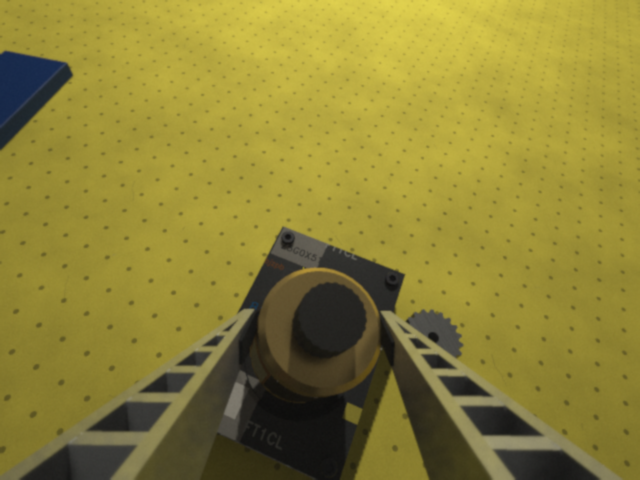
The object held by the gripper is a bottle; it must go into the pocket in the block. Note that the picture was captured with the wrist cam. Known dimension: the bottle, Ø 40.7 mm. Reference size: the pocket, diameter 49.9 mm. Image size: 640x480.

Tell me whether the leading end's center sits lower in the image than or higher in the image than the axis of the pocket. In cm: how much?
Higher, 0.02 cm

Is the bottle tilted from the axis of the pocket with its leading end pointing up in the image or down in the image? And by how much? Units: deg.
Down, 1 degree

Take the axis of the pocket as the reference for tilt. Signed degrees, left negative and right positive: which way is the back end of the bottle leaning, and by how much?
+9°

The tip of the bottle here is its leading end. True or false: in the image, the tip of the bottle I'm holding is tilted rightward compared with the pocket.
False
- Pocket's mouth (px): [300, 352]
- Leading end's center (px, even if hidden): [298, 350]
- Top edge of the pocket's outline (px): [301, 297]
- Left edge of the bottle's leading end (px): [255, 349]
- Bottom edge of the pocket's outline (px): [299, 415]
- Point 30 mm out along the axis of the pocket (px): [301, 339]
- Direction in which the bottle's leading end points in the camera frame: [-0.22, 0.44, 0.87]

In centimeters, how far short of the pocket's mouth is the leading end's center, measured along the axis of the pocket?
Hard to tell when looking along the axis: roughly 0.00 to 1.60 cm. A look from the side would settle it.
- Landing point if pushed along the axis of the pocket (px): [298, 352]
